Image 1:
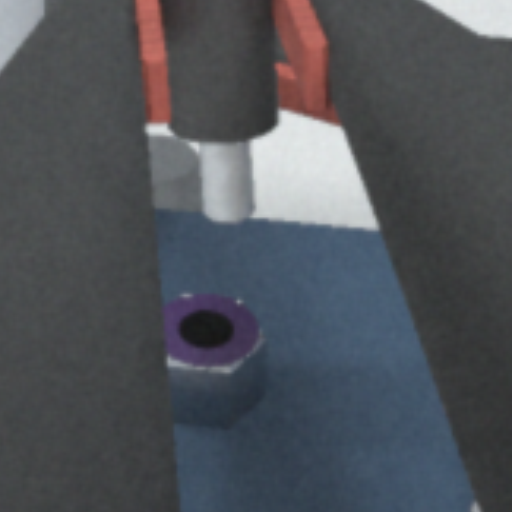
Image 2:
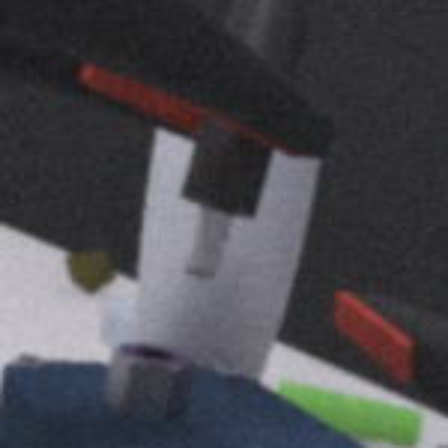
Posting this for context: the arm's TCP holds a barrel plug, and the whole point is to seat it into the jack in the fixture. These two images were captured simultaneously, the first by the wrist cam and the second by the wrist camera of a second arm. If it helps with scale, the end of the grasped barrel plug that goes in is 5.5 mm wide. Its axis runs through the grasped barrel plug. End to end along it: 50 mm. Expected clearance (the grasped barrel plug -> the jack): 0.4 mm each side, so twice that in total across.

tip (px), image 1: (230,216)
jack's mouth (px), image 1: (206,329)
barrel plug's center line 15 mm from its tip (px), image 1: (220,86)
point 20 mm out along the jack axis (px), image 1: (206,180)
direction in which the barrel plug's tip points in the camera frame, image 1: [0.09, 0.96, 0.25]
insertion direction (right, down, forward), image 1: [0.04, 0.89, 0.45]
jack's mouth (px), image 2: (155,354)
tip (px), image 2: (196,276)
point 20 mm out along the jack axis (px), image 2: (178,226)
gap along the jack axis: 13.1 mm
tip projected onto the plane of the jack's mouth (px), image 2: (180,359)
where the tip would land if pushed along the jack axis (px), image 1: (229,311)
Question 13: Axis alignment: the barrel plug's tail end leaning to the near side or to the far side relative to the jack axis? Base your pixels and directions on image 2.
far side
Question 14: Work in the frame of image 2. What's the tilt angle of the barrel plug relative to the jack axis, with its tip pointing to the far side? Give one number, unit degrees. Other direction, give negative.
-10
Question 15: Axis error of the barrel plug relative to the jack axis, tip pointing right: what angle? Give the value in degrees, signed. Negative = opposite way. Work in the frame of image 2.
-7
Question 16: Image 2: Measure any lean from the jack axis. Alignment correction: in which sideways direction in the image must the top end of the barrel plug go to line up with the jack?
Left
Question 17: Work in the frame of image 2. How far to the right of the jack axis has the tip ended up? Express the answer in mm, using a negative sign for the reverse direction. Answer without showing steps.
4.0
